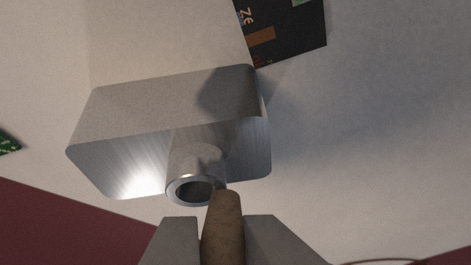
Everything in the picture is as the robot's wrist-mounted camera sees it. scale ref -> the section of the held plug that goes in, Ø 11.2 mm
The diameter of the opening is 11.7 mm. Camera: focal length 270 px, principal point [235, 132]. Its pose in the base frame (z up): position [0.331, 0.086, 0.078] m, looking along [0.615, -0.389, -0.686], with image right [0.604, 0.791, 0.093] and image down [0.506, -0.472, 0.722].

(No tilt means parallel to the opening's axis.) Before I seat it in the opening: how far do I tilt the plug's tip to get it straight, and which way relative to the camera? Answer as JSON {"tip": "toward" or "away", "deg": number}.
{"tip": "toward", "deg": 5}
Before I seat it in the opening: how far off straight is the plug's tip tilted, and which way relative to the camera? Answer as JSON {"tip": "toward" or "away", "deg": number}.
{"tip": "away", "deg": 5}
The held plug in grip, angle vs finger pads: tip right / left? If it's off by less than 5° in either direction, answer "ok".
right
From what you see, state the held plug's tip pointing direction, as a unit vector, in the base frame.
[0.14, 0.03, -0.99]
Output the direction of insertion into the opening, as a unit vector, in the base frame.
[0.00, 0.00, -1.00]
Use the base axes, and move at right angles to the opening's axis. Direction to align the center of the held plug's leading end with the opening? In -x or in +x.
-x
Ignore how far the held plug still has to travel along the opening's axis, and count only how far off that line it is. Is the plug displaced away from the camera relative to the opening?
Yes
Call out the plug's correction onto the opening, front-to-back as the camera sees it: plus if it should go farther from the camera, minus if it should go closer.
-2.5 mm
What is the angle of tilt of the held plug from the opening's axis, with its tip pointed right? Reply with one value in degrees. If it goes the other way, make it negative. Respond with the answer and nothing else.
6
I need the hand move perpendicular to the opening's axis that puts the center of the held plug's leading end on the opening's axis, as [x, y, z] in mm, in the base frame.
[-7.1, -4.6, 0.0]
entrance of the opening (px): [196, 192]
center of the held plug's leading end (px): [225, 197]
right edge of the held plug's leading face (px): [240, 198]
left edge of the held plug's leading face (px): [210, 197]
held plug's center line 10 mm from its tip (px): [223, 230]
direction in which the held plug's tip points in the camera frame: [0.02, -0.66, 0.75]
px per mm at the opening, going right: 3.6
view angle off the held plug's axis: 55°
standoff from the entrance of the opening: 0.8 mm
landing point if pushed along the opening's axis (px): [225, 195]
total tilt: 8°
